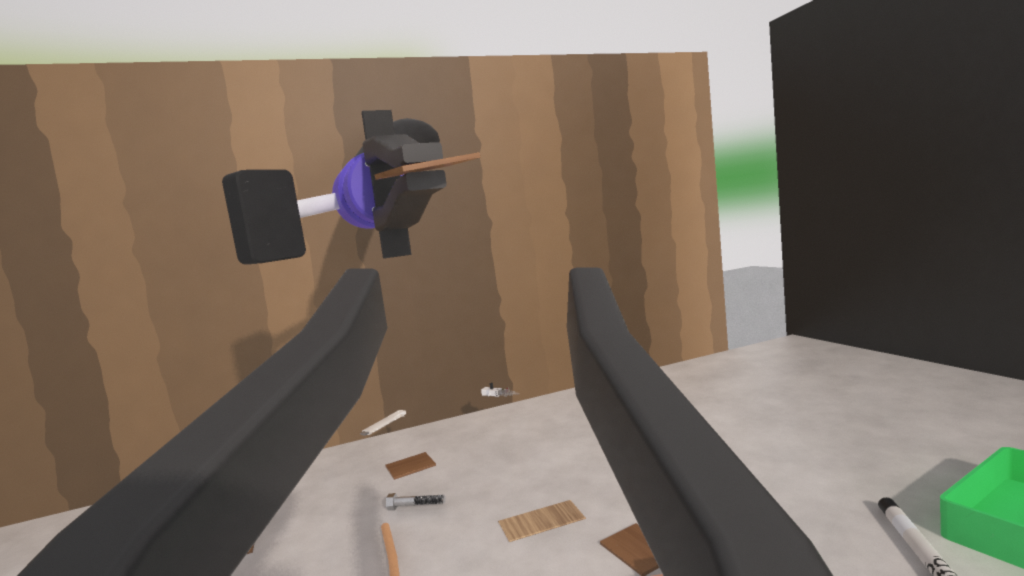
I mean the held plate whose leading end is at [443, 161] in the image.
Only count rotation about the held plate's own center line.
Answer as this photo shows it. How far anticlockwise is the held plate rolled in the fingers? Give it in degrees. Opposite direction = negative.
7

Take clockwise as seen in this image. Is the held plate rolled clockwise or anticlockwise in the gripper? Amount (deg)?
Anticlockwise, 7 degrees
